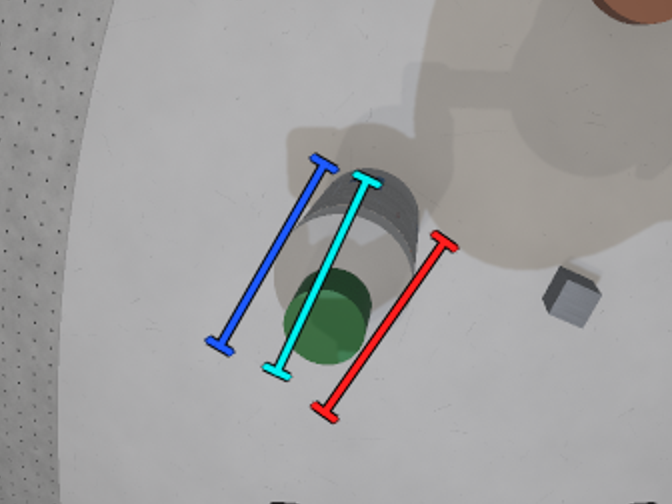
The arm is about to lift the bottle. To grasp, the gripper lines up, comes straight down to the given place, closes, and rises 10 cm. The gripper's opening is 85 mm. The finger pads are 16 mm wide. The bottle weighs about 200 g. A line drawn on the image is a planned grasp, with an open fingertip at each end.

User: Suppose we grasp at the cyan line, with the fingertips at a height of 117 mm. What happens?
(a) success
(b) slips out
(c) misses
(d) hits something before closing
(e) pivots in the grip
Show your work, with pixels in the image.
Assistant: Open fingertips: [276, 371] and [366, 179]
Way in: clear.
The fingers overlap it by 22 mm from their tips.
Width at the pads: 28 mm
Once gripped, the pads press on it about 15° from head-on.
Weight: about 200 g
Center of mass: [354, 251], 8 mm horizontally from the middle of where it's gripped
The pads can hold that.
Answer: a
